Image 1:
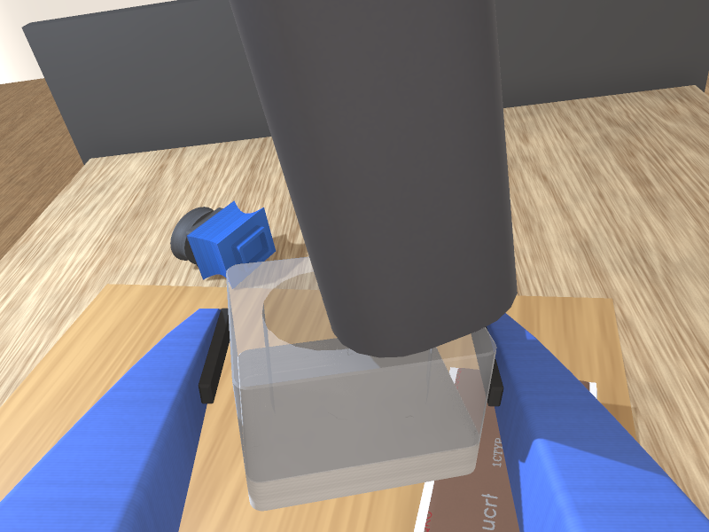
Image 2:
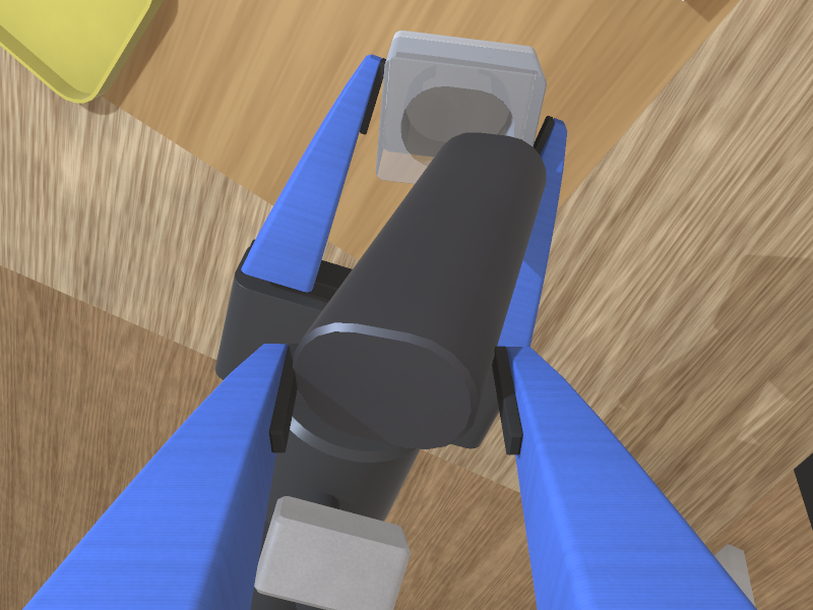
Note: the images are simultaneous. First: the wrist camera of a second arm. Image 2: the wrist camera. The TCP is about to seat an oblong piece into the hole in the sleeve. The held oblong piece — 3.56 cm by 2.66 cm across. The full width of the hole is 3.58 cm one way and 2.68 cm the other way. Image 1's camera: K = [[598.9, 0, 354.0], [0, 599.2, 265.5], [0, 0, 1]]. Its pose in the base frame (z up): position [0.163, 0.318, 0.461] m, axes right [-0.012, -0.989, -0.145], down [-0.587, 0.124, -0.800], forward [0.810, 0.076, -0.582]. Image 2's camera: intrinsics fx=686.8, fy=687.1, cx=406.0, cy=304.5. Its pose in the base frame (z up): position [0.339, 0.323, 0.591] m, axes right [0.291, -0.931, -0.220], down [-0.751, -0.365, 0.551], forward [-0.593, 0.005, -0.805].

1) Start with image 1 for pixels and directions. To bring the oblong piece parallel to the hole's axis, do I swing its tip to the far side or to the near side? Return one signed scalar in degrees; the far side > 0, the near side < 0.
-2
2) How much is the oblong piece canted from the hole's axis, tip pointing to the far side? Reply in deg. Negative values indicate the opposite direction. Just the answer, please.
2
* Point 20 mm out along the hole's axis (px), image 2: (457, 155)
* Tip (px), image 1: (422, 302)
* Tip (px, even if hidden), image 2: (489, 174)
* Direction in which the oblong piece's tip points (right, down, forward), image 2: [0.28, -0.51, 0.82]
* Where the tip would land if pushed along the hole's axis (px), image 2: (488, 166)
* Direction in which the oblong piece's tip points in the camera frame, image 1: [0.21, 0.80, 0.56]
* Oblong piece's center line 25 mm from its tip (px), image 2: (474, 205)
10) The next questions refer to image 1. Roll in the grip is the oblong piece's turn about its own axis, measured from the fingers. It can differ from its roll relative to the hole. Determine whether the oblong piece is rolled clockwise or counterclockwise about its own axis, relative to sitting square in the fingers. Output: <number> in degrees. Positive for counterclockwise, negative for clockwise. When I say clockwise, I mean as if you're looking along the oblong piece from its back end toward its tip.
0
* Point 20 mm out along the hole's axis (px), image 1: (350, 217)
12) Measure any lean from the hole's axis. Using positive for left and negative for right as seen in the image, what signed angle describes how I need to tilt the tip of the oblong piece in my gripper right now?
12°
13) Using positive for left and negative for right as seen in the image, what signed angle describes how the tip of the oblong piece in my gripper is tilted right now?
-12°
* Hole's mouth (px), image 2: (457, 130)
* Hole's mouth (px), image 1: (350, 304)
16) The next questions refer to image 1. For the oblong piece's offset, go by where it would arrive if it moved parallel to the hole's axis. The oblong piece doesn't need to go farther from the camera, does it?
Yes, it does.
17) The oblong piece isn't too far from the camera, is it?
No, it isn't.
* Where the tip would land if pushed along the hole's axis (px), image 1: (420, 328)
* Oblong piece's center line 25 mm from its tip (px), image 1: (400, 186)
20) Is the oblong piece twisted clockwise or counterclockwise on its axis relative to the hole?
Counterclockwise
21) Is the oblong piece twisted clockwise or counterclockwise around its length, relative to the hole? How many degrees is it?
5 degrees counterclockwise
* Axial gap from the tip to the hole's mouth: 0.0062 m
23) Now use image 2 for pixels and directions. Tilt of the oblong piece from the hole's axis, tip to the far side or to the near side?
Far side
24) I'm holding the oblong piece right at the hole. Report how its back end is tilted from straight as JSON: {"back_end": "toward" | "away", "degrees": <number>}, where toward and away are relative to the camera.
{"back_end": "toward", "degrees": 4}
